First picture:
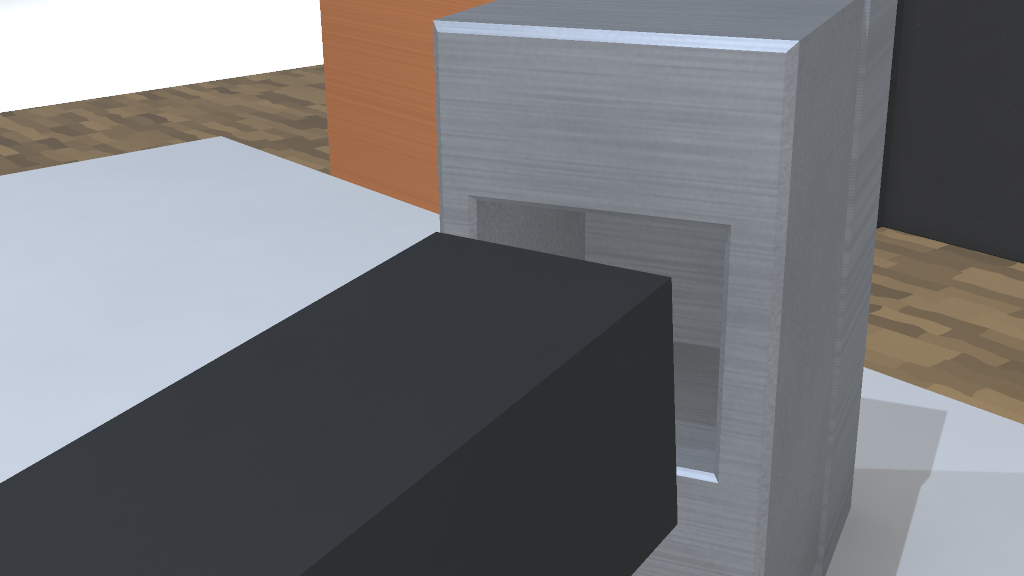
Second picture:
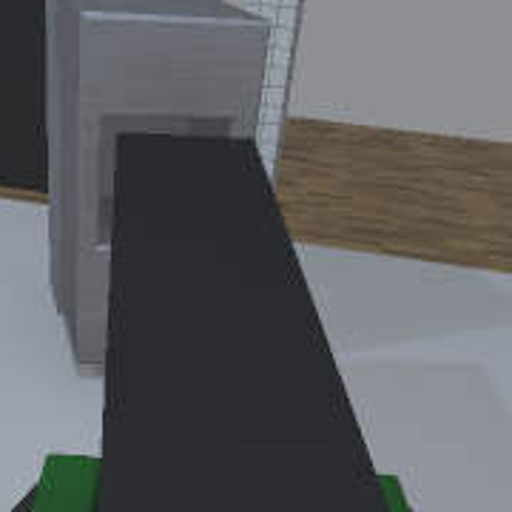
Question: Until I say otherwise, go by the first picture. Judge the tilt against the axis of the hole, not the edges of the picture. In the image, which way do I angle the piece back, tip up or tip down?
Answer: Tip down
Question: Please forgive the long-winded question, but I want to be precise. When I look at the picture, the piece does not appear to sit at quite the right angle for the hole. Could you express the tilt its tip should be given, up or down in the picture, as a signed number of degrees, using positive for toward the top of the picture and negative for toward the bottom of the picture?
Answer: -6°
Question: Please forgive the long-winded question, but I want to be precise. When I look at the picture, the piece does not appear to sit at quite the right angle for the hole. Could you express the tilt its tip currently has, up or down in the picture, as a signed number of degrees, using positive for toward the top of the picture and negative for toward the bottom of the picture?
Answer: +6°
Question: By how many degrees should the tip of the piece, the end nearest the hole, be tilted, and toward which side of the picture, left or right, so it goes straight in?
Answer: 10° to the left
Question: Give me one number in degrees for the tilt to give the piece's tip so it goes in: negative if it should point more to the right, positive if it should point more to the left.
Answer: +10°
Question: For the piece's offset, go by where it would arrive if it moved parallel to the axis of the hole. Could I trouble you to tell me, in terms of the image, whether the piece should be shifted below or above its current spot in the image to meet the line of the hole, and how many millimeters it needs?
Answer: Below, 1.1 mm
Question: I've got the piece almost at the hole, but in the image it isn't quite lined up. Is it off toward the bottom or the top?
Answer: top
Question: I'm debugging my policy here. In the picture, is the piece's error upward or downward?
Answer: Upward
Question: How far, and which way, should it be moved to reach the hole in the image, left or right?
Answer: 0.8 mm left
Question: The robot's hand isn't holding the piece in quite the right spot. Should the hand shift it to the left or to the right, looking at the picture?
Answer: It should shift it to the left.
